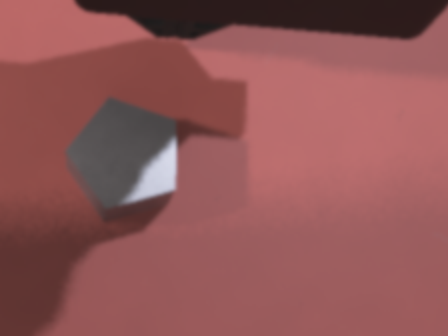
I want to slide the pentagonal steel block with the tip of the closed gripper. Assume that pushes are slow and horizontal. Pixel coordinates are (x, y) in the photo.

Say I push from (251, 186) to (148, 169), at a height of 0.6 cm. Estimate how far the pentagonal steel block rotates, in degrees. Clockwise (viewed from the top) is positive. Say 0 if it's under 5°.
0
